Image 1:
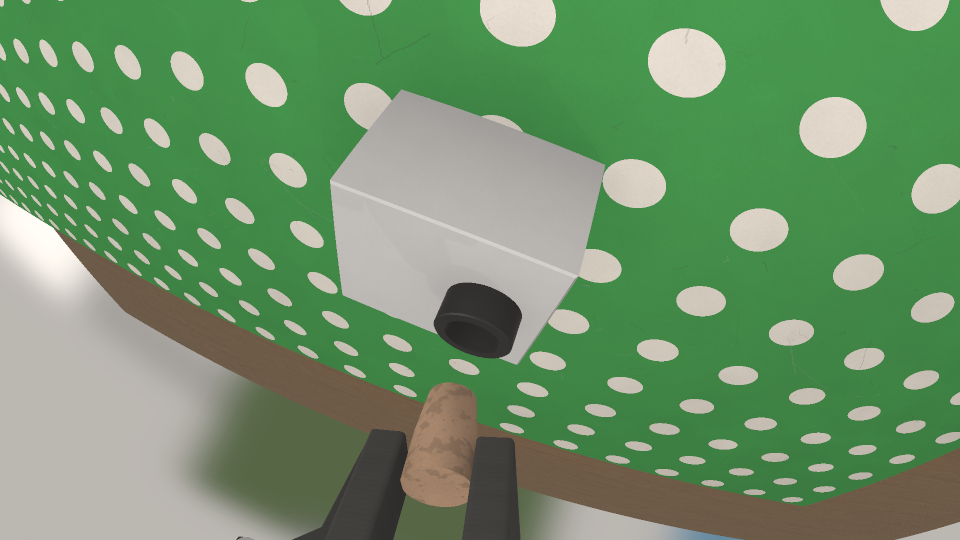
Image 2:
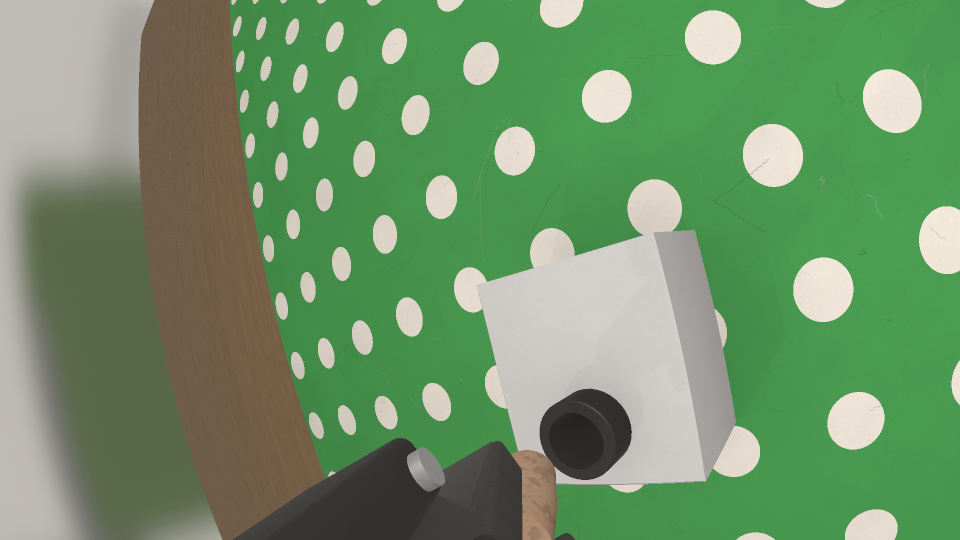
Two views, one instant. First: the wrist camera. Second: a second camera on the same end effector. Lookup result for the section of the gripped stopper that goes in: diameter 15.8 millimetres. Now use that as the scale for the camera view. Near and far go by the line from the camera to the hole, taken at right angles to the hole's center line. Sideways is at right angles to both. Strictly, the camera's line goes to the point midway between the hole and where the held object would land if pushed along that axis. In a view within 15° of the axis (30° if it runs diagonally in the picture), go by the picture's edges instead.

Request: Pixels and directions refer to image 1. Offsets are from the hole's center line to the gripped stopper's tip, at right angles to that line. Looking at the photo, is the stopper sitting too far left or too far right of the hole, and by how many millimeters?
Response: Too far right, 1.1 mm
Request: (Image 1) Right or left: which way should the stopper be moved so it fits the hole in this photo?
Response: left
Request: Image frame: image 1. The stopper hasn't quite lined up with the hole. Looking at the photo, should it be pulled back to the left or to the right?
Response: It should be pulled back to the left.
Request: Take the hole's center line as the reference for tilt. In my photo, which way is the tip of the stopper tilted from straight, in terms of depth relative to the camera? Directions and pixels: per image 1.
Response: Away from the camera
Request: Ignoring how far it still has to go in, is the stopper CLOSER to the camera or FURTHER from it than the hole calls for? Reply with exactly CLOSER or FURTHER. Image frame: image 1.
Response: FURTHER
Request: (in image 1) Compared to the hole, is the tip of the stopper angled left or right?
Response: Left.
